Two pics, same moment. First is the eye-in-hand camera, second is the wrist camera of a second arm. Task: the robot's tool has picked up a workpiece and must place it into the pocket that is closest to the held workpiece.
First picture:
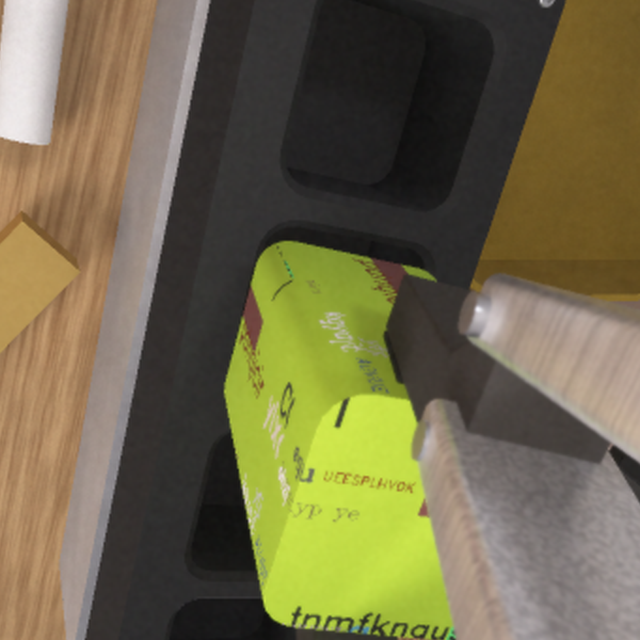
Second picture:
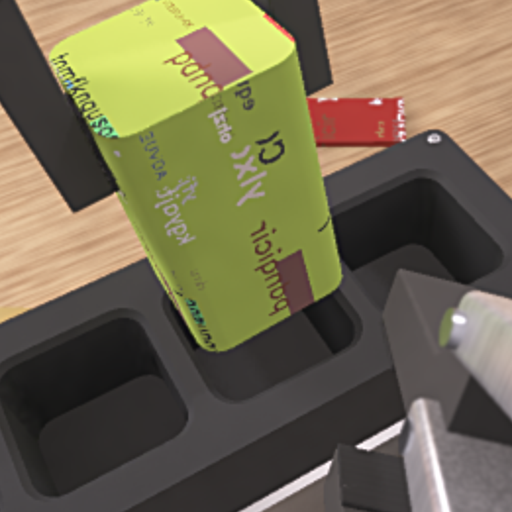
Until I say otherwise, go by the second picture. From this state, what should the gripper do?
Swing the workpiece's back end 7° right and 6° closer to the camera, pivoting on its tip. Shift the workpiece 2.2 mm right and 5.5 mm closer to the camera. Then push it straight in.

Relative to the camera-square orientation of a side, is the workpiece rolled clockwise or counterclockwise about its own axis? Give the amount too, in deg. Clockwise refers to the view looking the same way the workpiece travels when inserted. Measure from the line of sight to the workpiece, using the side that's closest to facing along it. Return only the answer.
12° counterclockwise

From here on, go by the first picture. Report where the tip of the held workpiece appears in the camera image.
(330, 343)

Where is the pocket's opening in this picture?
(333, 325)

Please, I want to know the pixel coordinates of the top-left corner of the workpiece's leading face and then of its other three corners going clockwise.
(264, 234), (447, 274), (387, 435), (218, 409)

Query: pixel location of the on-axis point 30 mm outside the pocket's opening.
(383, 374)

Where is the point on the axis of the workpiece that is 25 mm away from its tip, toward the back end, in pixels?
(356, 395)

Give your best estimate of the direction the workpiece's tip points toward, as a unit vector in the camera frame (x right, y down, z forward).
[-0.15, -0.45, 0.88]

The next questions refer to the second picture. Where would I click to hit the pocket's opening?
(260, 313)

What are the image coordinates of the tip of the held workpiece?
(245, 270)

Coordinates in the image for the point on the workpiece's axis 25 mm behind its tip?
(222, 205)

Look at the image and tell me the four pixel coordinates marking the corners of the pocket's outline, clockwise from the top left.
(160, 292), (289, 232), (365, 334), (227, 406)

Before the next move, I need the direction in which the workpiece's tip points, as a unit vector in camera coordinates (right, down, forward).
[0.18, 0.60, 0.78]

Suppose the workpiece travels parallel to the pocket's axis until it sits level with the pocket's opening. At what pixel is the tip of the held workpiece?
(250, 298)

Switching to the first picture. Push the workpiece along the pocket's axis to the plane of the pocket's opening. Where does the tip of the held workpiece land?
(311, 322)

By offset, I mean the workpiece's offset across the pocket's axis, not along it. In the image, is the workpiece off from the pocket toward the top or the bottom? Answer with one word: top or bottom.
top

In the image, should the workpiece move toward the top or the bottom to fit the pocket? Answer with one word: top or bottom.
bottom
